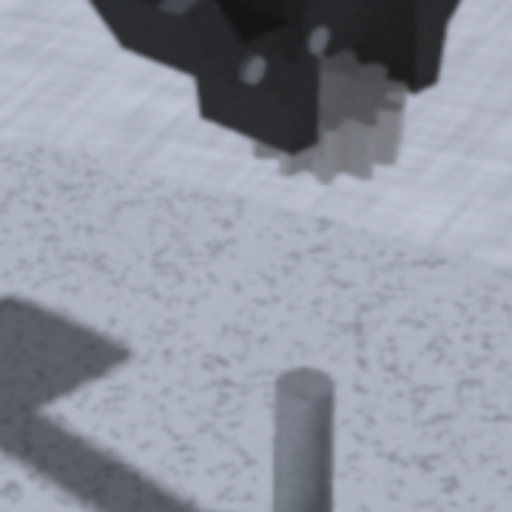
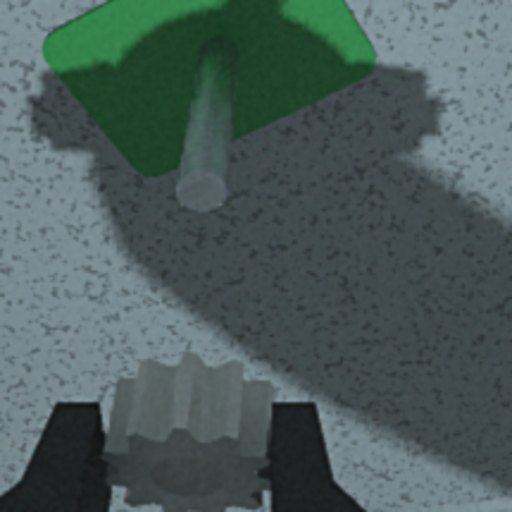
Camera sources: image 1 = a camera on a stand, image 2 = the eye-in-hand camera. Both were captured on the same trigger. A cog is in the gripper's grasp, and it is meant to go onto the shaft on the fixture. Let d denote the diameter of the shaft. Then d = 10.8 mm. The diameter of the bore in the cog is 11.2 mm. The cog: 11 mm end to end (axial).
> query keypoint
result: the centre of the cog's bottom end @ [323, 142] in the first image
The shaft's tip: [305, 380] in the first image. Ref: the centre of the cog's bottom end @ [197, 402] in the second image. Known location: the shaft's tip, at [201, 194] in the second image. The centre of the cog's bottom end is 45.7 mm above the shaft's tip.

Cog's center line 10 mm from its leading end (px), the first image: [328, 92]
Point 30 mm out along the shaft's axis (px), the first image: [307, 230]
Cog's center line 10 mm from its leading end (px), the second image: [188, 472]
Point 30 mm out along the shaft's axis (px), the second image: [185, 315]
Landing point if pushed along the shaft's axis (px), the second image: [218, 194]
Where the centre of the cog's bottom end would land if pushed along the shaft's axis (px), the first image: [319, 373]
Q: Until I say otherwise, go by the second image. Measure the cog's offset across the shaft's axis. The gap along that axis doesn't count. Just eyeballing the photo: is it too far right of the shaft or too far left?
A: It's too far right.
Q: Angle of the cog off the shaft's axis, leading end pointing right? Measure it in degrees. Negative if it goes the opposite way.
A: 1
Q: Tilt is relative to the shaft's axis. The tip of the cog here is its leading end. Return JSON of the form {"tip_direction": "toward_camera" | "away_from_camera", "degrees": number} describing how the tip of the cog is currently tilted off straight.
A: {"tip_direction": "toward_camera", "degrees": 7}
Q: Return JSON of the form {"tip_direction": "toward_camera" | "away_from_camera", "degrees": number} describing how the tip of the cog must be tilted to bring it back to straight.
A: {"tip_direction": "away_from_camera", "degrees": 7}
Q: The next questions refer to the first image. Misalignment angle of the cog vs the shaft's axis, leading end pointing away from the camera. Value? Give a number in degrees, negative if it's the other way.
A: 6
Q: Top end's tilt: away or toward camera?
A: toward
